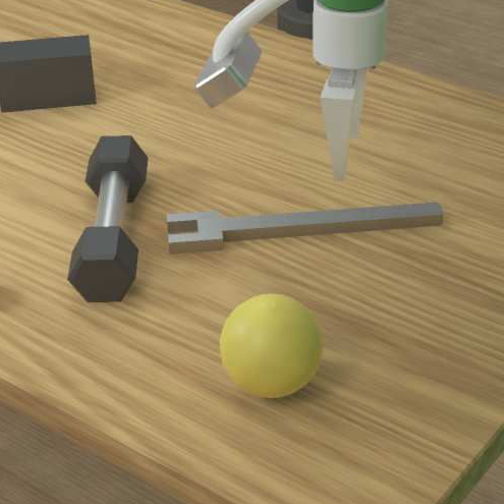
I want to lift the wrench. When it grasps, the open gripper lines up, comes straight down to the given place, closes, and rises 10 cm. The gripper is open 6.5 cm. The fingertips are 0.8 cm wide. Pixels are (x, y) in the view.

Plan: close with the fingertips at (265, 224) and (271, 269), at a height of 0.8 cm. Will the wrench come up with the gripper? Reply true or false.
false
